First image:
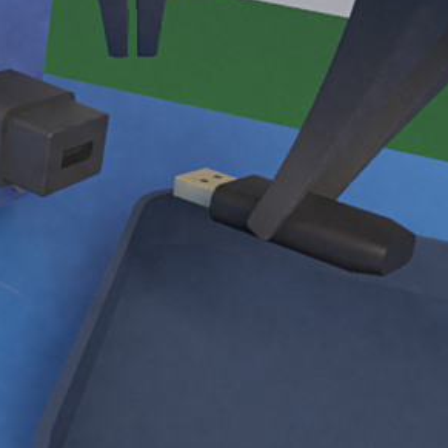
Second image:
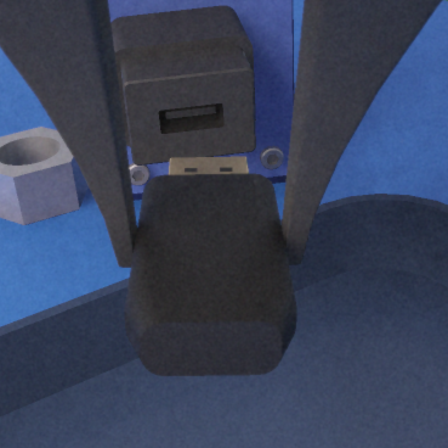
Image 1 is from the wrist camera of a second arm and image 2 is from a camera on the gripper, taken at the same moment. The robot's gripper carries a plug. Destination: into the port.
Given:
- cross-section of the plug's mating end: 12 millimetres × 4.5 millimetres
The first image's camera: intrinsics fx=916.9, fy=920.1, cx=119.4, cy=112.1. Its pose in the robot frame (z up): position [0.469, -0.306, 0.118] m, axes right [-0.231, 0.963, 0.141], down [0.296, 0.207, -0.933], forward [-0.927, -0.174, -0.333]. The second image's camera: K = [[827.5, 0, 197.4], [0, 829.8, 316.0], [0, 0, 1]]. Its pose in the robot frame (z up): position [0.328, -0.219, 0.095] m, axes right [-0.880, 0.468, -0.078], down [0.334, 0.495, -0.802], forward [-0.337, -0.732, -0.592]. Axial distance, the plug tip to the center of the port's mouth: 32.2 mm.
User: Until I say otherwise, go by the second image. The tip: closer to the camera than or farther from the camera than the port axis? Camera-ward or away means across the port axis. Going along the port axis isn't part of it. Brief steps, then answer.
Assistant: The second image: tip at (208, 170), port at (191, 118)
The first image: tip at (189, 181), port at (77, 154)
Let g be the gap along the axis, d the offset away from the second image's camera, and s the offset to the right in the second image
s ≈ 0.6 mm
In the second image it looks 8.2 mm out along the axis: 0.39 g + 0.92 d = 8.2
In the first image it looks 26.1 mm out along the axis: 0.85 g + 0.31 d + 0.43 s = 26.1
Solving: g = 32.1 mm, d = -4.7 mm
Final answer: Closer
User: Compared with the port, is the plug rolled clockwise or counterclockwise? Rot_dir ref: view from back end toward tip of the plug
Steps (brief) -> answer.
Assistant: Across its tip, its midline runs from (170, 170) to (246, 169)
Matched to the port, that would run from (170, 173) to (246, 167)
So it's rolled about 4° clockwise
Final answer: Clockwise
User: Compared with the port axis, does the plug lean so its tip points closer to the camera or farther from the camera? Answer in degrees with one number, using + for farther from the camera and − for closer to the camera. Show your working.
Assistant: Tip at (208, 170)
50 mm back along its center line: (210, 343)
If it were straight, that would be at (262, 375)
The difference has a component of 40.1 px closer to the camera
At about 7.24 px/mm, that's 40.1 / 7.24 = 5.5 mm
Its back end leans asin(5.5 / 50) = 6° that way, so its tip points farther from the camera
Final answer: 6
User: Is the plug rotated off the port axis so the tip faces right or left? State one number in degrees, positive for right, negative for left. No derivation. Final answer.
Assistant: 5
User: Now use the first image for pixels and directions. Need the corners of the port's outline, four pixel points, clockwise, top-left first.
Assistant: (63, 151), (93, 140), (90, 157), (60, 169)
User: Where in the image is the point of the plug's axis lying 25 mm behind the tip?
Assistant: (283, 214)
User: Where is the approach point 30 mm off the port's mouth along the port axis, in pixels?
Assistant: (178, 197)
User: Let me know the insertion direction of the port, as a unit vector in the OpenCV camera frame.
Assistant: [-0.81, -0.30, 0.51]
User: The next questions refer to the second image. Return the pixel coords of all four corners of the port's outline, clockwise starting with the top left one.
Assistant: (158, 110), (222, 103), (224, 126), (160, 134)
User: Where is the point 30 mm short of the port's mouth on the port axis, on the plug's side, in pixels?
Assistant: (210, 191)
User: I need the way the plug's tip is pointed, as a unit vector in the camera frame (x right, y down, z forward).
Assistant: [0.01, -0.51, 0.86]
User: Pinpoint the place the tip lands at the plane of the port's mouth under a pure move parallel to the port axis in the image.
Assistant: (188, 94)
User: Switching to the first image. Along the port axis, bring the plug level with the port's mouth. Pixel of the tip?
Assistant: (79, 136)
